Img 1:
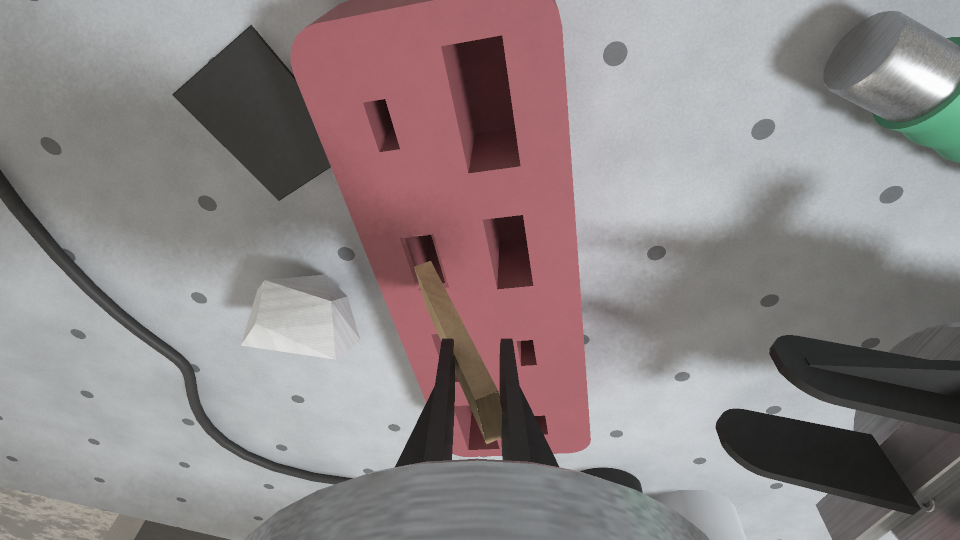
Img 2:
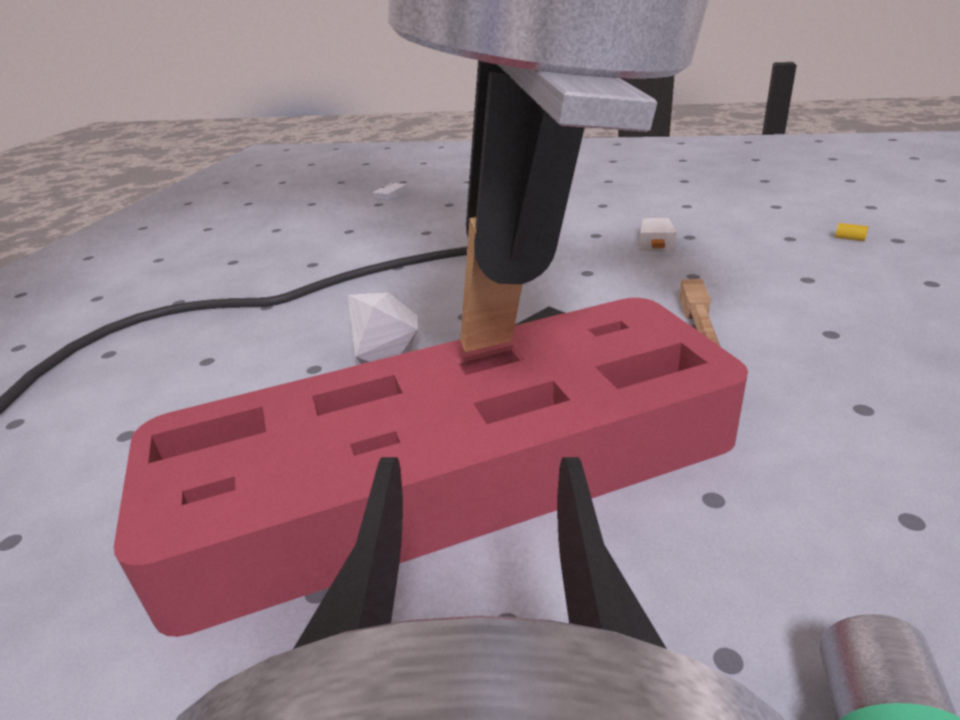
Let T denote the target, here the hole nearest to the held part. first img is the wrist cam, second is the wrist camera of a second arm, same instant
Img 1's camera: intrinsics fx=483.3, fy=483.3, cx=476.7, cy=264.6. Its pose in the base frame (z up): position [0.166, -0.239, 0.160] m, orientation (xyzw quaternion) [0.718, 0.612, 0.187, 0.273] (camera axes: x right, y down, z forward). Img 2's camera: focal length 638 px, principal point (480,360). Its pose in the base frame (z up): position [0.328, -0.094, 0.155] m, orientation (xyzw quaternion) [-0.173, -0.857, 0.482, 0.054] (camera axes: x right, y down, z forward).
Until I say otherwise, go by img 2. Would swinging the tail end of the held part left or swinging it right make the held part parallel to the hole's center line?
Left
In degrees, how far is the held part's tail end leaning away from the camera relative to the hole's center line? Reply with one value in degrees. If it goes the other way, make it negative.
-23
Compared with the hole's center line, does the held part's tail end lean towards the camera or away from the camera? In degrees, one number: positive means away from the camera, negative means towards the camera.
-23
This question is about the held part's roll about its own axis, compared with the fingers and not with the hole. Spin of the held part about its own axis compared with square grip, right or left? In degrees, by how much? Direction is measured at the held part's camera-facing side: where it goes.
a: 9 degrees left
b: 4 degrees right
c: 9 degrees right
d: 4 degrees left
c
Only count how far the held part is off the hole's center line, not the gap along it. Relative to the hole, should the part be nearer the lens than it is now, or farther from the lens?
Farther
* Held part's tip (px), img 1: (428,284)
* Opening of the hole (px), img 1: (425,263)
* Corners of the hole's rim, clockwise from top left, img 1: (404,239), (430,236), (444,285), (420,287)
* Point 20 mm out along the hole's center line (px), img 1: (415,302)
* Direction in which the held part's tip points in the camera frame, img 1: [-0.34, -0.53, 0.78]
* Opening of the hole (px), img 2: (489,359)
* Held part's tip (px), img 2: (486,340)
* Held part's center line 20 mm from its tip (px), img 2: (490,304)
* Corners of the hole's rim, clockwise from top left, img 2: (458,360), (511,347), (521,358), (466,373)
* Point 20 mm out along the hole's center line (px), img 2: (485,311)
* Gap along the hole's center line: 9.8 mm
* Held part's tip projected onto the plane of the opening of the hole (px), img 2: (487,363)
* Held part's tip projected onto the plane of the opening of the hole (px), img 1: (432,266)
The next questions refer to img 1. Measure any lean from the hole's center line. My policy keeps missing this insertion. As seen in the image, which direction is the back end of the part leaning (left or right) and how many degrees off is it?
Right, 22 degrees
